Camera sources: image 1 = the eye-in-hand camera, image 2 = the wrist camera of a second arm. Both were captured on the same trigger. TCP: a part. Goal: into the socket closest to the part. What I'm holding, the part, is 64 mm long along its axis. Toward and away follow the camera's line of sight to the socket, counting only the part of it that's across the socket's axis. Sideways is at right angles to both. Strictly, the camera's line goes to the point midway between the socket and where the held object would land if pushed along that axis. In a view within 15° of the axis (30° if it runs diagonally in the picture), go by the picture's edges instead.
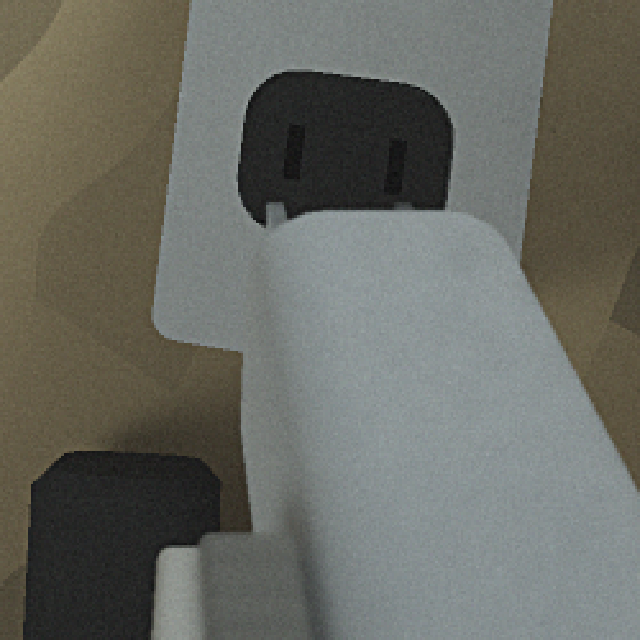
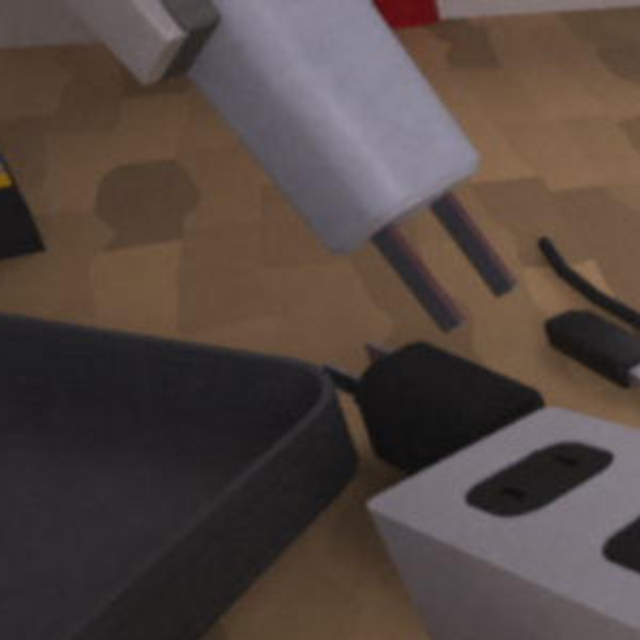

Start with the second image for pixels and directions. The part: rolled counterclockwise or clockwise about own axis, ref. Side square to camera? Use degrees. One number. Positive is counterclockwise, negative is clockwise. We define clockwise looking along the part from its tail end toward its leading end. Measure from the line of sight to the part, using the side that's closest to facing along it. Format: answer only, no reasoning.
31
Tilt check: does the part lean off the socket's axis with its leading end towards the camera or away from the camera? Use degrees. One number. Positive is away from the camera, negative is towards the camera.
-13
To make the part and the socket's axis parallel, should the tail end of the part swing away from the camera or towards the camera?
Towards
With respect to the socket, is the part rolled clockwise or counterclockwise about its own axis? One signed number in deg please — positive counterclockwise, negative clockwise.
6
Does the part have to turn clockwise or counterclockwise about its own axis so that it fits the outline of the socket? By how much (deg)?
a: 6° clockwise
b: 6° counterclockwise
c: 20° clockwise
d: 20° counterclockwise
a
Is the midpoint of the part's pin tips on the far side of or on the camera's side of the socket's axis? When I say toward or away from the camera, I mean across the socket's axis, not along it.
Far side
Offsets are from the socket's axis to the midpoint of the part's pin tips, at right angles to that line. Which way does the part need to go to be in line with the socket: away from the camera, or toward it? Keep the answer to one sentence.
It needs to go toward the camera.
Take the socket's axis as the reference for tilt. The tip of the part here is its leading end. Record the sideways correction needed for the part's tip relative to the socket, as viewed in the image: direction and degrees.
Left, 18°
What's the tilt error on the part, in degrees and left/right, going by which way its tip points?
18° right
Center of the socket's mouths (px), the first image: (344, 159)
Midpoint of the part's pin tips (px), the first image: (336, 228)
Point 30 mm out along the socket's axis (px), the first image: (357, 200)
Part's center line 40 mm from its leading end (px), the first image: (428, 533)
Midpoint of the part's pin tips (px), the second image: (482, 309)
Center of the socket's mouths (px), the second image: (540, 476)
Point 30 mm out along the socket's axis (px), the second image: (486, 326)
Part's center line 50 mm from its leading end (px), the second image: (272, 30)
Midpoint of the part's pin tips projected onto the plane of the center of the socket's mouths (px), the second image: (539, 469)
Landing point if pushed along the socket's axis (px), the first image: (327, 179)
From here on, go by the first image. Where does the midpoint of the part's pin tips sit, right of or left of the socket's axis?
Left
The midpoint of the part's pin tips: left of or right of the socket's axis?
Left
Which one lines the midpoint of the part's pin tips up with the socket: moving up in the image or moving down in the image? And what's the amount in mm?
Up, 2.5 mm
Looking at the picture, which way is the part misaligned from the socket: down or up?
Down
